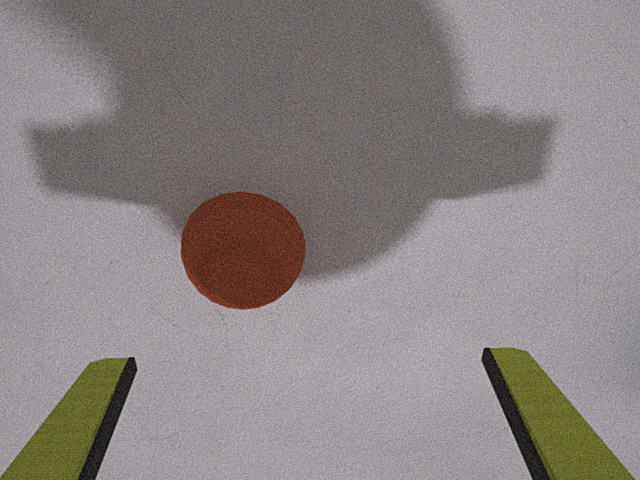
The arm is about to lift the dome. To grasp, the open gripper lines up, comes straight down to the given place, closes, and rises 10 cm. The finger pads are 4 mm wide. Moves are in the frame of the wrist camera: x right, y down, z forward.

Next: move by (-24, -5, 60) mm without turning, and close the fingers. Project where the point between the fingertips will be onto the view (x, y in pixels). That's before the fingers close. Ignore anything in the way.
(244, 302)

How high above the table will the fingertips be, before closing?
15 mm

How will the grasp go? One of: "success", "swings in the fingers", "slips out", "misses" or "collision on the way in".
slips out

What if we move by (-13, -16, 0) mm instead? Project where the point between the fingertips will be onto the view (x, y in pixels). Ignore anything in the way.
(252, 287)

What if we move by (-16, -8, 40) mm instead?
(262, 302)

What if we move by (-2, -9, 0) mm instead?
(299, 319)
